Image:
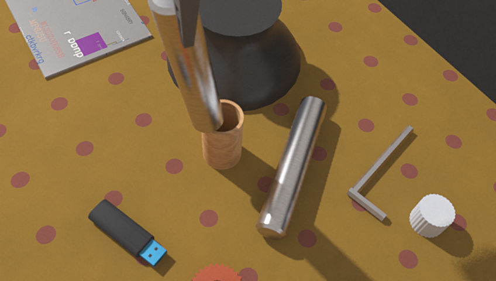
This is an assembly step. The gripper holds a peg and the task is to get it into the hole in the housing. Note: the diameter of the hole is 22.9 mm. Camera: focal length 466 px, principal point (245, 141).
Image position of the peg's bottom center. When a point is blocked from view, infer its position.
(208, 120)

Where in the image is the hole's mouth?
(222, 116)

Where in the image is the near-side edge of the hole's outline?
(222, 132)

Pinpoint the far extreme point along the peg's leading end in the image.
(207, 109)

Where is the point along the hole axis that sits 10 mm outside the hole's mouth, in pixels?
(222, 107)

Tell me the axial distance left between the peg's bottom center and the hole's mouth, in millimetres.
1.4 mm

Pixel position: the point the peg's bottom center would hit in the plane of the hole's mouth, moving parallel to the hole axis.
(208, 121)

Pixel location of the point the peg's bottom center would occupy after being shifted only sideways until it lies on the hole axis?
(222, 115)

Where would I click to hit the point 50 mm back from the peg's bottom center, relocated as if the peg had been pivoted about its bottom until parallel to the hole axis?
(205, 66)

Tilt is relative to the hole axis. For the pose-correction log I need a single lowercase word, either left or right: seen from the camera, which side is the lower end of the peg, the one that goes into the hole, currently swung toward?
right

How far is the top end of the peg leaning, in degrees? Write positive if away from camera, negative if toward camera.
-5°

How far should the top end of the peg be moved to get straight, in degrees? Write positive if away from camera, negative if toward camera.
+5°

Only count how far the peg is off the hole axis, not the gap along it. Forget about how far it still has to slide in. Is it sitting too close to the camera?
Yes

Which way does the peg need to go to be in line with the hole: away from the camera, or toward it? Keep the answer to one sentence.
It needs to go away from the camera.
